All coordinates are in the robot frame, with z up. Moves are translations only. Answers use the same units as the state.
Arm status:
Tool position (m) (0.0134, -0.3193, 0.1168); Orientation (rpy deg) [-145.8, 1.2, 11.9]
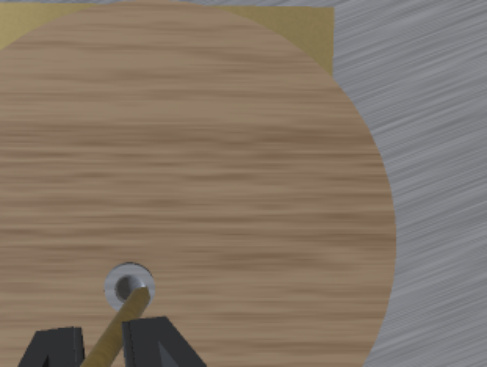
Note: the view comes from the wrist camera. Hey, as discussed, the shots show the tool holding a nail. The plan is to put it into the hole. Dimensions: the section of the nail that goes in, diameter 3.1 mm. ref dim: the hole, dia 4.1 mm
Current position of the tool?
(0.0134, -0.3193, 0.1168)

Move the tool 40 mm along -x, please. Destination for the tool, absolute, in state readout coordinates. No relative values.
(-0.0266, -0.3193, 0.1168)
